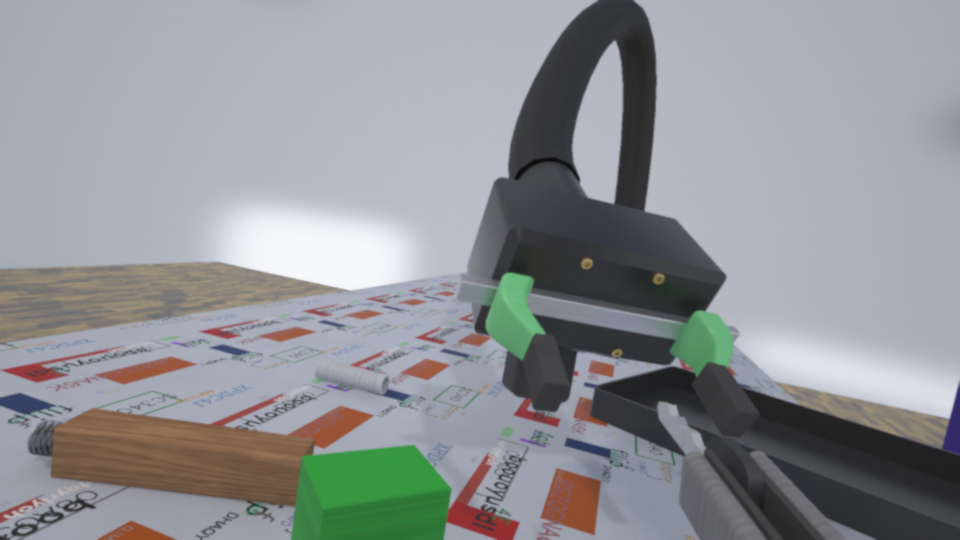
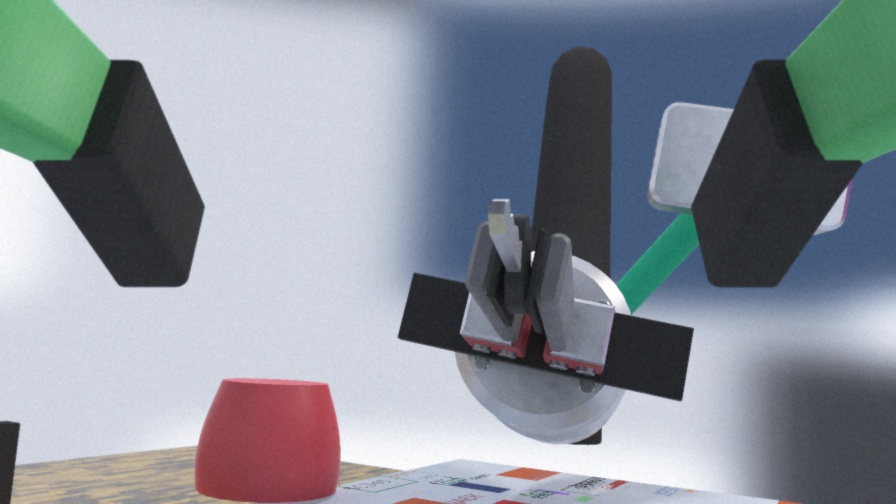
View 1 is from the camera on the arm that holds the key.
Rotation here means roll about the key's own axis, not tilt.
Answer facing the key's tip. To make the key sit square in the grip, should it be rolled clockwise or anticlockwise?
clockwise

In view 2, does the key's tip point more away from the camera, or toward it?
toward
